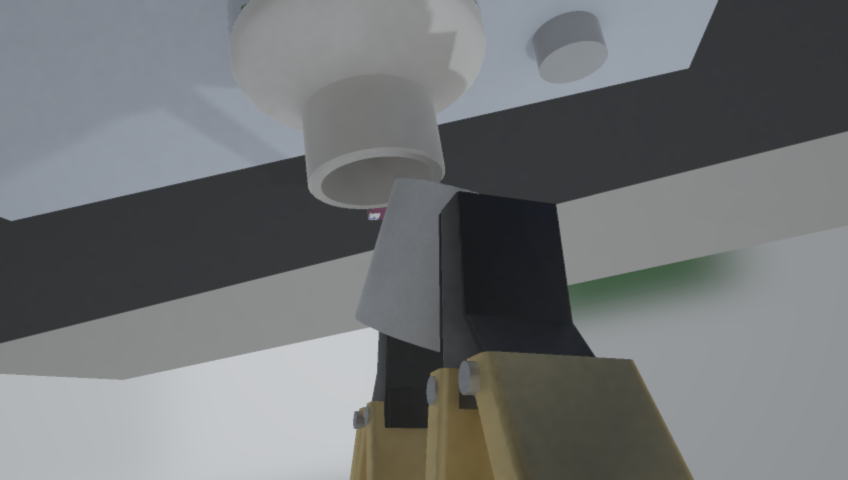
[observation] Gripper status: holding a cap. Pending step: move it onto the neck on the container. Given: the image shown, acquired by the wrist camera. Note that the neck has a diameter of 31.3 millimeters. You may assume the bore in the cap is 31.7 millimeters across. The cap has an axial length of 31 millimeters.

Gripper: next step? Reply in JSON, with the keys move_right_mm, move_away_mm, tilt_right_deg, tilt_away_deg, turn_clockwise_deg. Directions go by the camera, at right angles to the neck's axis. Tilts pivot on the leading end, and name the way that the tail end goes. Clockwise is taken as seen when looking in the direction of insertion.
{"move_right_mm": -19.7, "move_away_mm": 1.5, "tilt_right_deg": 25, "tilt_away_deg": -16, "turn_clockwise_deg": 0}
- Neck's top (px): (377, 182)
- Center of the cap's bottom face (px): (469, 201)
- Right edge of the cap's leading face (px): (544, 222)
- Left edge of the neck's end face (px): (313, 193)
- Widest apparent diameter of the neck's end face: 132 px
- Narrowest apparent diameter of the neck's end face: 55 px
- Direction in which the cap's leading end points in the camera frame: [0.28, -0.96, 0.03]
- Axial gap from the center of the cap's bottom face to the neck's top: 8.5 mm
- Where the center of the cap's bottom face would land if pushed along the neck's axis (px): (463, 166)
